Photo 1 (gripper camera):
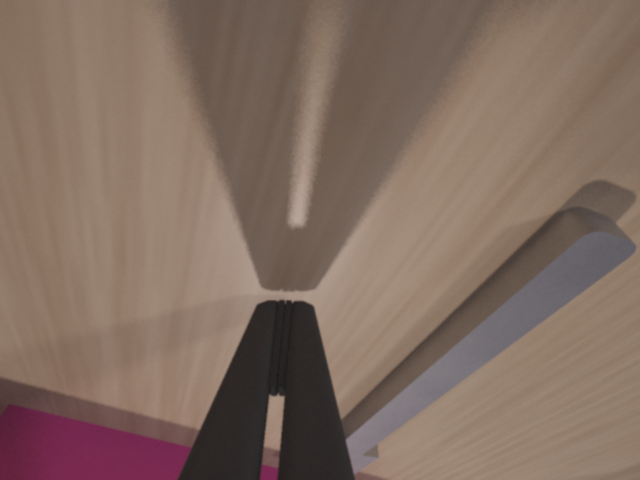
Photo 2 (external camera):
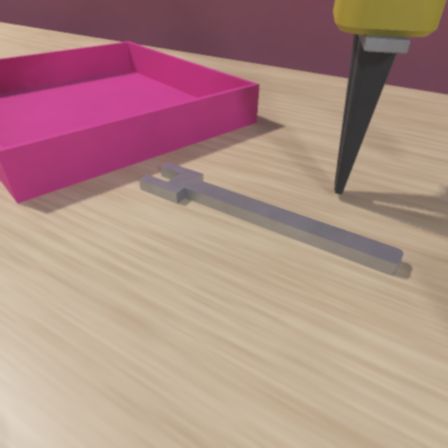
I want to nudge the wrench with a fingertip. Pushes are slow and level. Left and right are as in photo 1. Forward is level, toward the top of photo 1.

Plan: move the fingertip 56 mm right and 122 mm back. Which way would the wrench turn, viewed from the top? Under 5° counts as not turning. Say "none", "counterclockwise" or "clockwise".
counterclockwise
